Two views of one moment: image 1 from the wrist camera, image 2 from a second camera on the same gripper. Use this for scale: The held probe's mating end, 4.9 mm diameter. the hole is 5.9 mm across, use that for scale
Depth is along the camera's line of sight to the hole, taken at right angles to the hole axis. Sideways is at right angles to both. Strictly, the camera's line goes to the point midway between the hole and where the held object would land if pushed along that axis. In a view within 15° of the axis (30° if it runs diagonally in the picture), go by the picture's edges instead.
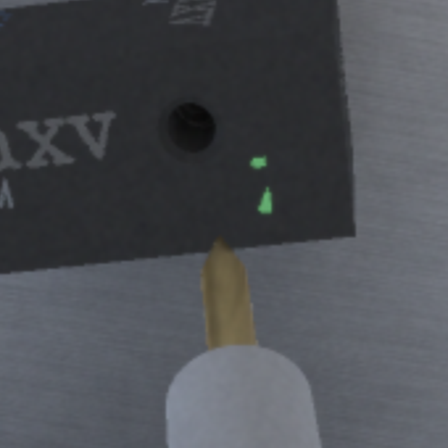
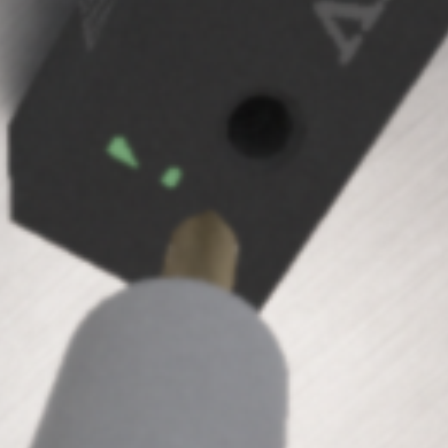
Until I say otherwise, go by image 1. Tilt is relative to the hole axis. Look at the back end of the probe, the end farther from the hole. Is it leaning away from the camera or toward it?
Away
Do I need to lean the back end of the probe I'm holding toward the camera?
Yes.
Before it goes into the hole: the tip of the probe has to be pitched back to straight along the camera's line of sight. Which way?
Away from the lens
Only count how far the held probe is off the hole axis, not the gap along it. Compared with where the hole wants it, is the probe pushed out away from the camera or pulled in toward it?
Pushed out
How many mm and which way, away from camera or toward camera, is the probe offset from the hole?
4 mm away from the camera.
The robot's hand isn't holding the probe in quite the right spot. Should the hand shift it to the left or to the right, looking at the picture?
It should shift it to the left.
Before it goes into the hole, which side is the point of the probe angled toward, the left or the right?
It's angled toward the left.
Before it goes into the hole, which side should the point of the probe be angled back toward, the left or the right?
It should be angled back toward the right.
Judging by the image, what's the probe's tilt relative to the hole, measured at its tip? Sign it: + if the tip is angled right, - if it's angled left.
-9°
